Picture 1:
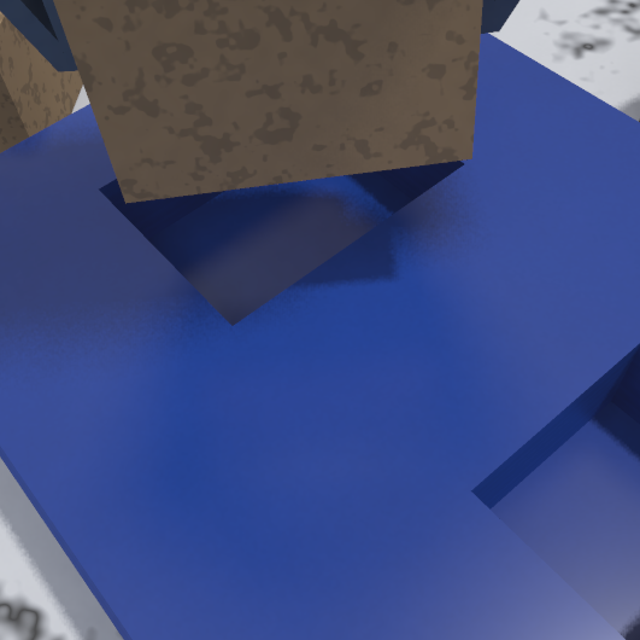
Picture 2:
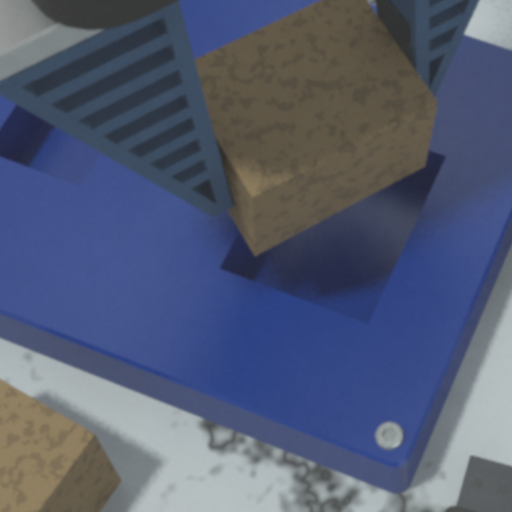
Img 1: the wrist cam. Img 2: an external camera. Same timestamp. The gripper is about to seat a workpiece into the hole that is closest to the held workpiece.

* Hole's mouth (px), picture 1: (279, 176)
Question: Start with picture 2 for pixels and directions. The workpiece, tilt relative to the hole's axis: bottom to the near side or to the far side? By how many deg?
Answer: 5 degrees to the far side
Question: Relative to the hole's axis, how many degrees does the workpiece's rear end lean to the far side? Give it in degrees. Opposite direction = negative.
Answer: -5
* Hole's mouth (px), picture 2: (335, 210)
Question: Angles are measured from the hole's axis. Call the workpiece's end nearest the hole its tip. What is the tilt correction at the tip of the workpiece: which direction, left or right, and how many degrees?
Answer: Right, 4°
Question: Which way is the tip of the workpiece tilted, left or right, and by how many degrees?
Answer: Left, 4 degrees
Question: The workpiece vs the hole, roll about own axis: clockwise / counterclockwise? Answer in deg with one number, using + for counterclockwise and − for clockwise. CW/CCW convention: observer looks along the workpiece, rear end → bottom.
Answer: -36
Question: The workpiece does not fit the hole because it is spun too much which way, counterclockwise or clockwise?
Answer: clockwise
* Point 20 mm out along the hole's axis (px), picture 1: (266, 70)
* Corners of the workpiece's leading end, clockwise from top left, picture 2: (182, 136), (349, 54), (425, 166), (255, 256)
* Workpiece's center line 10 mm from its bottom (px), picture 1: (280, 35)
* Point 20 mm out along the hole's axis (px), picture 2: (330, 166)
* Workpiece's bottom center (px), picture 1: (290, 105)
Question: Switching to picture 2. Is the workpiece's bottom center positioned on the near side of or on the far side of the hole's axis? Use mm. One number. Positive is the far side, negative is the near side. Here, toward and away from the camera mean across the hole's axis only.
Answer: 5
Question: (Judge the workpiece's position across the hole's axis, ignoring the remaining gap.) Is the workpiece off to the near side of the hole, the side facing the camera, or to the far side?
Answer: far
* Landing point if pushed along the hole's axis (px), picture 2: (310, 194)
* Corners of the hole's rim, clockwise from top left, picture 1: (98, 189), (316, 59), (465, 164), (232, 326)
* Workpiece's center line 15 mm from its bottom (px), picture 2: (305, 119)
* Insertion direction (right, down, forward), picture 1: [0.07, 0.55, 0.83]
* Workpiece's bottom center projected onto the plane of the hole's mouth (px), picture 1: (300, 206)
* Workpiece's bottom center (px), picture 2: (304, 151)
